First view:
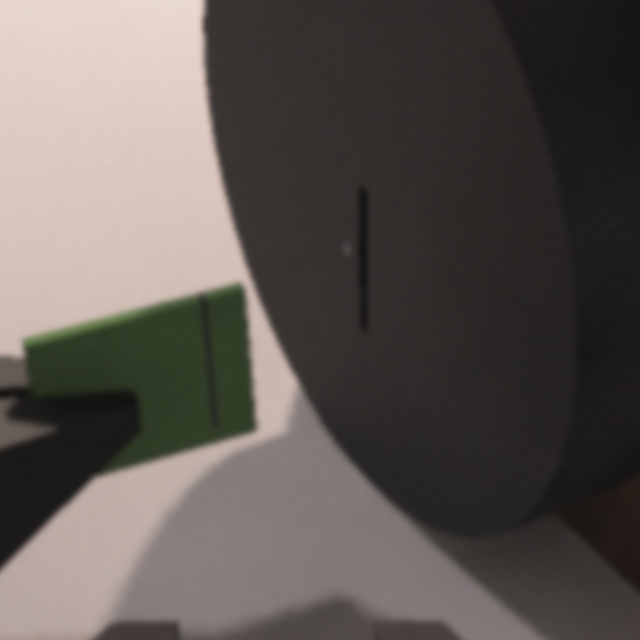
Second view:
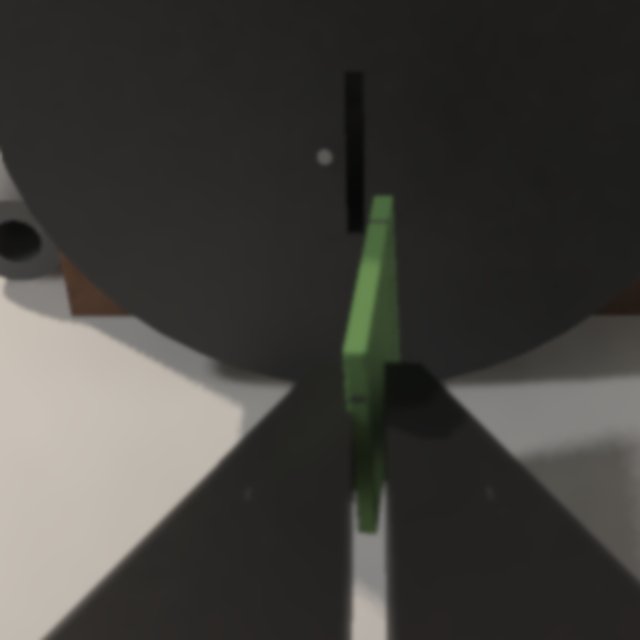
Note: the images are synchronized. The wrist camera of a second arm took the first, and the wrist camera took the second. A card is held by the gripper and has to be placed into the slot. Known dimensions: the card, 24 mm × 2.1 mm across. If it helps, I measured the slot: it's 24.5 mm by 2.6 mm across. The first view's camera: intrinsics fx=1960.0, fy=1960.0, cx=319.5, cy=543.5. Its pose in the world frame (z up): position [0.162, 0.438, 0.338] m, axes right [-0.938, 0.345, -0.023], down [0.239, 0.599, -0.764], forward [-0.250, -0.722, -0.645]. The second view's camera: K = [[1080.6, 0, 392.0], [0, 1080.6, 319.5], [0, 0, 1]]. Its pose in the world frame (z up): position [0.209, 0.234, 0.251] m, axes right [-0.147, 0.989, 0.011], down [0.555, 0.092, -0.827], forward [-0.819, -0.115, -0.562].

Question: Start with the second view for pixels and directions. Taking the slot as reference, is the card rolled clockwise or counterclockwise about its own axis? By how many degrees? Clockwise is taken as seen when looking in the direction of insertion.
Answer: Counterclockwise, 3°
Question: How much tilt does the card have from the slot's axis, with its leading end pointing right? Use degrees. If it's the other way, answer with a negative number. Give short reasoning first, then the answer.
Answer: Leading end at [387, 280]
30 mm back along its center line: [363, 436]
If it were straight, that would be at [392, 437]
The difference has a component of 29.2 px left
At about 9.8 px/mm, that's 29.2 / 9.8 = 3.0 mm
Its back end leans asin(3.0 / 30) = 6° that way, so its leading end points right
=> 6
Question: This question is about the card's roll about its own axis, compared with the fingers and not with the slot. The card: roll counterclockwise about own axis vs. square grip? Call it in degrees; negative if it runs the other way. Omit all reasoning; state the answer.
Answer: 3
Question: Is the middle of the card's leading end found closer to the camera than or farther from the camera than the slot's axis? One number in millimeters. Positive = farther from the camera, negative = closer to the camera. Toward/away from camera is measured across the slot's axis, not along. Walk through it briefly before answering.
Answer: The second view: leading end at [387, 280], slot at [354, 156]
The first view: leading end at [249, 358], slot at [363, 261]
Let g be the gap along the axis, d the offset away from the second view's camera, and s the offset to the right in the second view
s ≈ 4.3 mm
In the second view it looks 15.2 mm out along the axis: 0.43 g + 0.9 d - 0.03 s = 15.2
In the first view it looks 19.5 mm out along the axis: 0.9 g + 0.25 d - 0.35 s = 19.5
Solving: g = 21.5 mm, d = 6.8 mm
=> 6.8
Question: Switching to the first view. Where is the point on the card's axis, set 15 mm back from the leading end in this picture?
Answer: [151, 385]
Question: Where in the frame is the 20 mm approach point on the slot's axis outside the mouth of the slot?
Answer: [242, 301]
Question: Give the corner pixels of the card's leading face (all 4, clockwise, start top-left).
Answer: [241, 281], [246, 288], [258, 431], [252, 424]
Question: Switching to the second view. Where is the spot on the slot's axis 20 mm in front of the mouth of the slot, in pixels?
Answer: [353, 227]
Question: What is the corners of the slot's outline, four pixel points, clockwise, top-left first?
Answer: [344, 71], [364, 71], [364, 233], [346, 233]
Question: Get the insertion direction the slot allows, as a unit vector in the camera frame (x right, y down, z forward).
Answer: [-0.02, -0.56, 0.83]
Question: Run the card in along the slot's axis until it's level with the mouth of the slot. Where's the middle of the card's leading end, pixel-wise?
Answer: [385, 200]
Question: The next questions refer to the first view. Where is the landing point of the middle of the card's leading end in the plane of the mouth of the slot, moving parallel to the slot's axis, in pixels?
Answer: [378, 314]
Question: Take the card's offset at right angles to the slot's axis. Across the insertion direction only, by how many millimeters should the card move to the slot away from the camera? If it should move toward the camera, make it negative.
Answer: -0.6 mm
